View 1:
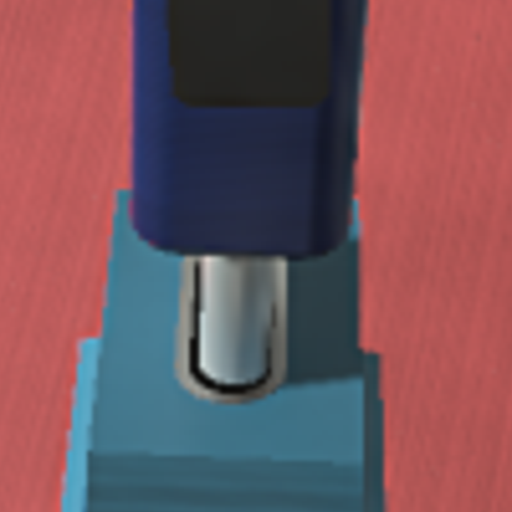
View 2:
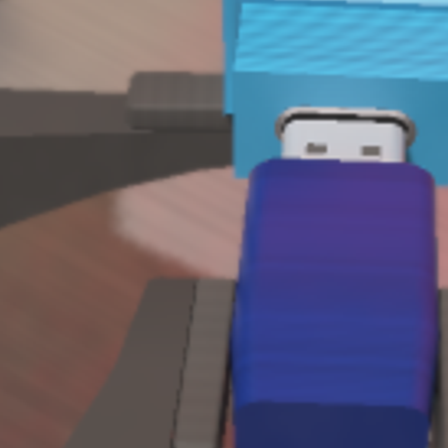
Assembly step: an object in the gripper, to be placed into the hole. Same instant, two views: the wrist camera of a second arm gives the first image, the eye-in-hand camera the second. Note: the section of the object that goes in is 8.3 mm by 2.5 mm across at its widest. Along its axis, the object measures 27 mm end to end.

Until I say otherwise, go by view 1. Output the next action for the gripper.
It's lined up and straight, so guide it straight in.
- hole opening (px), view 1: (232, 317)
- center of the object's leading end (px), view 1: (236, 315)
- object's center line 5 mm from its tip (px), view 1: (241, 206)
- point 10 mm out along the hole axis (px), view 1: (242, 92)
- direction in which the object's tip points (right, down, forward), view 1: [-0.04, 0.80, 0.59]
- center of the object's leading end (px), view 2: (344, 133)
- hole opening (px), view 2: (345, 130)
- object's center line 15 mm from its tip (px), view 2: (337, 286)
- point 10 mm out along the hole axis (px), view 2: (341, 228)
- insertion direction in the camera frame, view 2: [0.00, -0.59, 0.80]
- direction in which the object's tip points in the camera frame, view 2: [0.00, -0.59, 0.80]
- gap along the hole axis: 0.2 mm
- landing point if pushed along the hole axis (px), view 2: (344, 131)
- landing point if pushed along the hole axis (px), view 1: (236, 319)
